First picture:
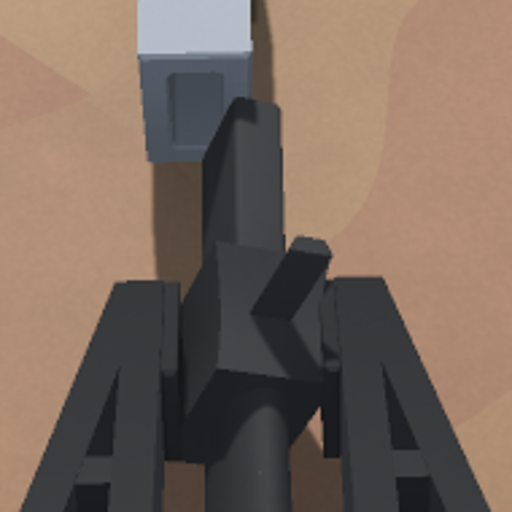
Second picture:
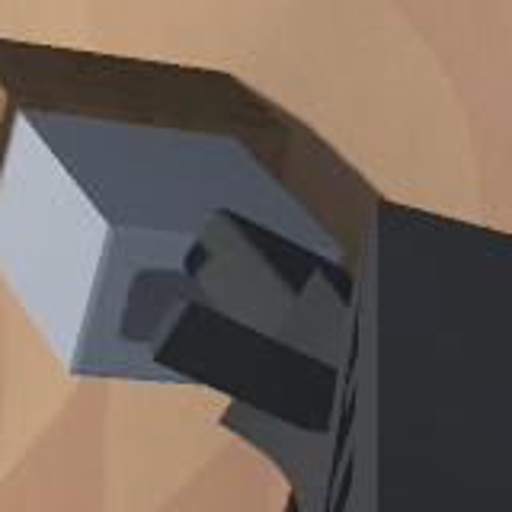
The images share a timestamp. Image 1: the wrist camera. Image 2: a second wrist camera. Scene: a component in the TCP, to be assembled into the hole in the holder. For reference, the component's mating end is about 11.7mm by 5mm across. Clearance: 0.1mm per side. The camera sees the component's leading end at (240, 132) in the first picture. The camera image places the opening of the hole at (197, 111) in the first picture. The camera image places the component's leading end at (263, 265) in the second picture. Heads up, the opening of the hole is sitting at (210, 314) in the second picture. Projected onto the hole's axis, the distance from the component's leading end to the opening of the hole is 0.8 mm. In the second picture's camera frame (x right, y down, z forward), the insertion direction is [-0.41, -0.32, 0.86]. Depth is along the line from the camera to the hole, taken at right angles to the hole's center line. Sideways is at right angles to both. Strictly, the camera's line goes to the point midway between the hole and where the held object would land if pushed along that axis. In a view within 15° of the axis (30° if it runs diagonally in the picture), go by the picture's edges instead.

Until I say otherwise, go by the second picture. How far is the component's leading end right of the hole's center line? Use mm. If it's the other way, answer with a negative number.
4.8

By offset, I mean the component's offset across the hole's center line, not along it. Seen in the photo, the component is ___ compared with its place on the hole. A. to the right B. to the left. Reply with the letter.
A

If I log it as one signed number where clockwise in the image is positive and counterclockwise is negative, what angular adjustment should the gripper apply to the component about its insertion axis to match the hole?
-18°

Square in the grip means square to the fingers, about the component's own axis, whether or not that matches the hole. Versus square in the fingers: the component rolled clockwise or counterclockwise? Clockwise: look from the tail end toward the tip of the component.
clockwise

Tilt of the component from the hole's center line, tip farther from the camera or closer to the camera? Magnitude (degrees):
0°

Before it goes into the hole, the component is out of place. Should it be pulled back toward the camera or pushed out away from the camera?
Pushed out

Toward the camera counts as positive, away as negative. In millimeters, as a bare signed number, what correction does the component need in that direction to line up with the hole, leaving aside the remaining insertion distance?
-0.7
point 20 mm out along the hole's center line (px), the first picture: (199, 282)
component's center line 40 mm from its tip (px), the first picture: (246, 493)
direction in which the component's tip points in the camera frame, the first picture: [-0.03, -0.84, 0.54]
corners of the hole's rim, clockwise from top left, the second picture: (138, 270), (299, 287), (279, 356), (119, 342)
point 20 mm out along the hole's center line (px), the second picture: (322, 452)
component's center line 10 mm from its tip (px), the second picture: (320, 329)
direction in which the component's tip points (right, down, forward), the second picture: [-0.41, -0.33, 0.85]
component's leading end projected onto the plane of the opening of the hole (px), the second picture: (259, 261)
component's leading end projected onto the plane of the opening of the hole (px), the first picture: (240, 125)

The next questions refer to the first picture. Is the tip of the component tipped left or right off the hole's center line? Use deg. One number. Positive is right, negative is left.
0

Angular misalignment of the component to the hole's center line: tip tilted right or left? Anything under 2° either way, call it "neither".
neither
